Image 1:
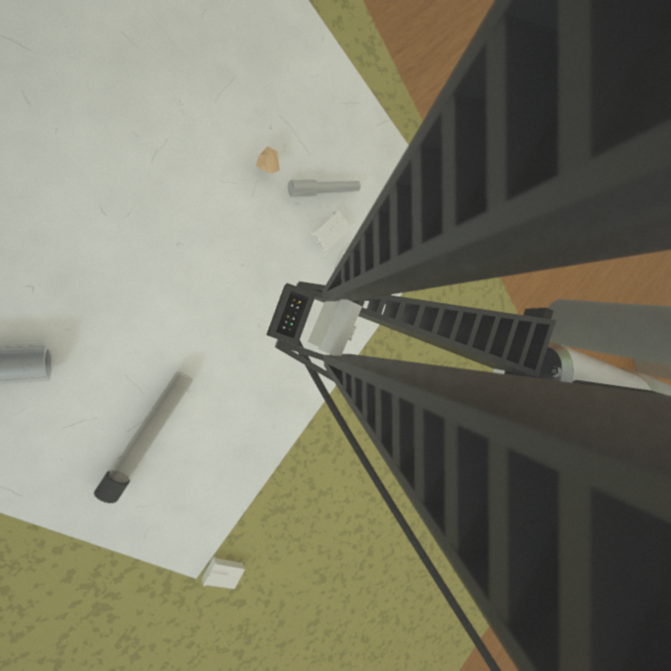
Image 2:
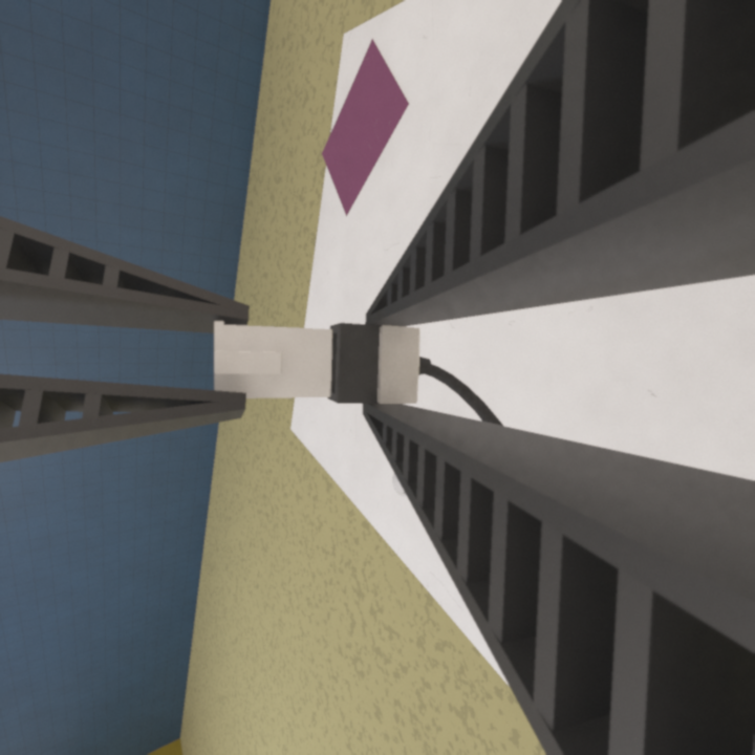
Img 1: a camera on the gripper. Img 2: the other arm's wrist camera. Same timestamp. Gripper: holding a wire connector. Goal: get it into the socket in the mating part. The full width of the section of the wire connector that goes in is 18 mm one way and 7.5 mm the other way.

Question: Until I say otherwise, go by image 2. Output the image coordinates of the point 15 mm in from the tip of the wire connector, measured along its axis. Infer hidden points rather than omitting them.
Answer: [272, 361]
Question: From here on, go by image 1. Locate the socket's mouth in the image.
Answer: [292, 314]
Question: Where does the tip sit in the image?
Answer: [324, 325]
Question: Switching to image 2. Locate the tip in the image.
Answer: [328, 362]
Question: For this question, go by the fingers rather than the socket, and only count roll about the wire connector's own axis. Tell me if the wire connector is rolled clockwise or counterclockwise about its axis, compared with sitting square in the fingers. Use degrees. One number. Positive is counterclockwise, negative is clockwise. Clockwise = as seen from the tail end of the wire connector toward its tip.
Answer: -24
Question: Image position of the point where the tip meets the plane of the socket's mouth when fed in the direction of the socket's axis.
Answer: [344, 363]
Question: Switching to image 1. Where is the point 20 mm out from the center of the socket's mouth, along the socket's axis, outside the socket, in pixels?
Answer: [299, 313]
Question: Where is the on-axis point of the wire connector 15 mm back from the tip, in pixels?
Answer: [331, 326]
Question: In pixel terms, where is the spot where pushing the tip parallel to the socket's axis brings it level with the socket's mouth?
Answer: [321, 325]
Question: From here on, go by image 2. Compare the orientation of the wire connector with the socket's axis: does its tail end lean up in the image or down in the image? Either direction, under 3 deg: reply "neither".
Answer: neither
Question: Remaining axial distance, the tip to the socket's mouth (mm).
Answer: 4 mm
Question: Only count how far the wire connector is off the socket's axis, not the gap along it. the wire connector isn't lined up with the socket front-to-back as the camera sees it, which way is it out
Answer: forward, toward the camera
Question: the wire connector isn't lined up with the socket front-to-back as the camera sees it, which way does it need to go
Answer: back, away from the camera
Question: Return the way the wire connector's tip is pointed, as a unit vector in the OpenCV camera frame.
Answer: [0.94, 0.00, 0.33]
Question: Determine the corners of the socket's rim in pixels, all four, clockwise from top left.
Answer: [330, 333], [337, 331], [334, 394], [329, 391]
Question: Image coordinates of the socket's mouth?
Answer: [332, 362]
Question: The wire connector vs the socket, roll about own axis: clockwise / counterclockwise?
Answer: clockwise
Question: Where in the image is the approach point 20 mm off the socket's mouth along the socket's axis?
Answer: [265, 360]
